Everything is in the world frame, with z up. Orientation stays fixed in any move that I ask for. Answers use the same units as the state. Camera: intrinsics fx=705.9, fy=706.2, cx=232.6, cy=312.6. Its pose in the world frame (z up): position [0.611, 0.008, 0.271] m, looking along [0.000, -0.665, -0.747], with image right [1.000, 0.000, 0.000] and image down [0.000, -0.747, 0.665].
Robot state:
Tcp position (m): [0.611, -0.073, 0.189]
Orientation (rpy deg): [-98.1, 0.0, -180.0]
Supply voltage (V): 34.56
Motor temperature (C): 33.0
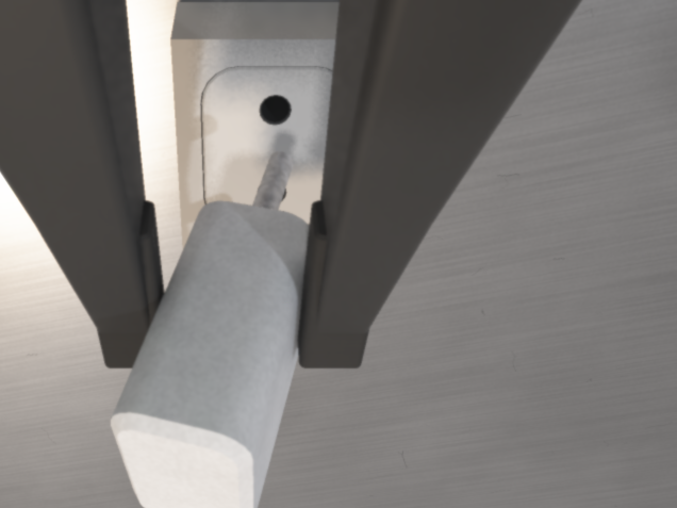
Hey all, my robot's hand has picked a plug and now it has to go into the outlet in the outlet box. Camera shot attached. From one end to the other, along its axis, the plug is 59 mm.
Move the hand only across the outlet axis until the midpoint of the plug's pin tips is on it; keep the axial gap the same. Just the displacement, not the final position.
[-0.001, -0.001, 0.000]

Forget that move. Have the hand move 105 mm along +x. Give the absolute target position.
[0.716, -0.073, 0.189]
